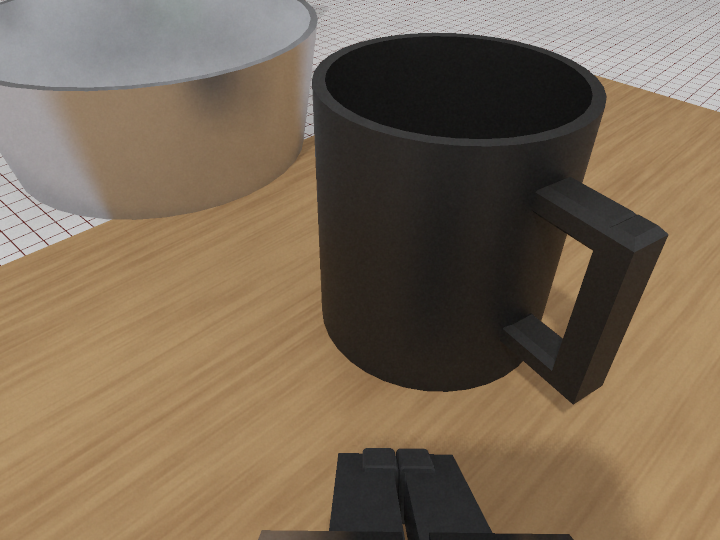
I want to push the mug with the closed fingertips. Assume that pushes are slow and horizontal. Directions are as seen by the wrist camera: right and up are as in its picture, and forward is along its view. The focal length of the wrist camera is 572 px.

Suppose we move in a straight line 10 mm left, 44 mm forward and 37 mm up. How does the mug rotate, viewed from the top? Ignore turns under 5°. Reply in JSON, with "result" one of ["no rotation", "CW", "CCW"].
{"result": "CW"}
